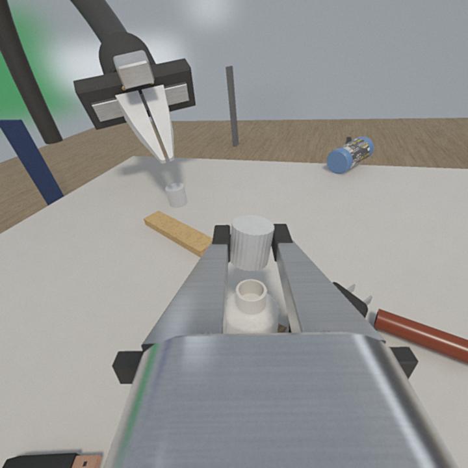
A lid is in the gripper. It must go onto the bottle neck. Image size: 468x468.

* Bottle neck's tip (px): (251, 289)
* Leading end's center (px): (248, 258)
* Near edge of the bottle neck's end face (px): (251, 300)
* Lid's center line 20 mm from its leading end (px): (252, 231)
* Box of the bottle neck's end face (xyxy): [235, 278, 266, 300]
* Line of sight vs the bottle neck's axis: 46°
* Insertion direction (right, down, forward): [0.02, 0.86, 0.51]
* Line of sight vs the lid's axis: 55°
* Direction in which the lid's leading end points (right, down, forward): [-0.08, 0.87, 0.49]
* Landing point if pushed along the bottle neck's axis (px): (248, 276)
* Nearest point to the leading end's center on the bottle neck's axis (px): (251, 271)

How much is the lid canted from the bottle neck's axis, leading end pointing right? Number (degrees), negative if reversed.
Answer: -6

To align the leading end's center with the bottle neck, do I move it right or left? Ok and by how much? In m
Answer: Right, 0.0018 m

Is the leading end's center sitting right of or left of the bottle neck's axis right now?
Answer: Left

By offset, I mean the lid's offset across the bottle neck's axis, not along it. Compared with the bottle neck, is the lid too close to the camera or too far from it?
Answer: Too far

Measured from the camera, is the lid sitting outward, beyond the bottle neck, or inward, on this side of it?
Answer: Outward
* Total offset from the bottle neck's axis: 0.0123 m
